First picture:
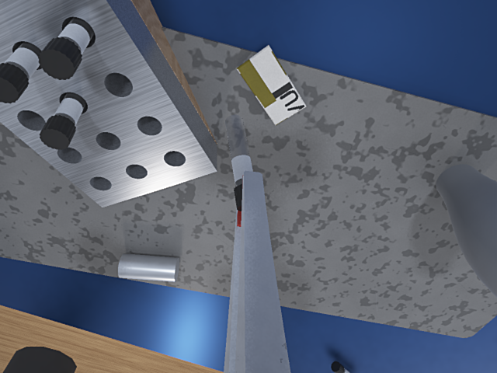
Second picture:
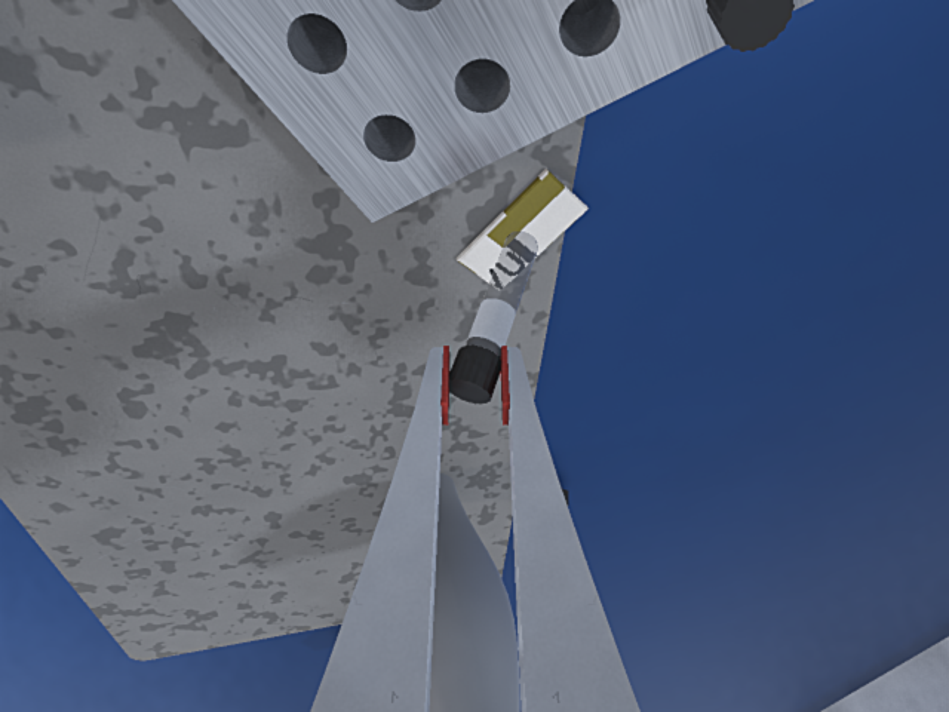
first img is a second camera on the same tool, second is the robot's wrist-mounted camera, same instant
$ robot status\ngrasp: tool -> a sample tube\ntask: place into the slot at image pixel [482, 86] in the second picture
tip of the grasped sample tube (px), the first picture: [233, 119]
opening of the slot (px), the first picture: [149, 126]
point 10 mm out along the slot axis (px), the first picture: [146, 139]
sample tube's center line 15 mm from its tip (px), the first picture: [238, 146]
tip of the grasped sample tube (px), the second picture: [522, 241]
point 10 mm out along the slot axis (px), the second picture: [482, 111]
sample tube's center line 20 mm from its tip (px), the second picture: [500, 302]
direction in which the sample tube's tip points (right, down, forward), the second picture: [0.31, -0.83, 0.47]
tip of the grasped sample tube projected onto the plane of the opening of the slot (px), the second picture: [522, 235]
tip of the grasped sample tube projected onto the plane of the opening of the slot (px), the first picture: [233, 116]

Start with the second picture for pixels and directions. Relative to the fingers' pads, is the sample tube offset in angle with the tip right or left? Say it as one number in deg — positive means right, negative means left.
18

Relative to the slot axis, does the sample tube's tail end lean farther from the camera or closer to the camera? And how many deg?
8° farther

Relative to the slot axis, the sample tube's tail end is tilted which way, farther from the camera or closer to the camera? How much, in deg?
8° farther

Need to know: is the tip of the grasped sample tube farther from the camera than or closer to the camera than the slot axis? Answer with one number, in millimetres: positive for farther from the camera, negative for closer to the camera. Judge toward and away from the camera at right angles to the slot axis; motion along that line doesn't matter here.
40.8

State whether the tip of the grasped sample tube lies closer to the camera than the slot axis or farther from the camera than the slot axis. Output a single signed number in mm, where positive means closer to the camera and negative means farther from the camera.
-40.8

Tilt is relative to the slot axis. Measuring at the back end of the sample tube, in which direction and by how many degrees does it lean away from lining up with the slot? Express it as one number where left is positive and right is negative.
+19°

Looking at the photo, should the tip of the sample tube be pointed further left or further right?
It should be pointed further left.

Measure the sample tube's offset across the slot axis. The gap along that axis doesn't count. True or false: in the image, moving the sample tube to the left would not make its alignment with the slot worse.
True

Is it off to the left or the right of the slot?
right

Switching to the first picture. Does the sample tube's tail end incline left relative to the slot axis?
no
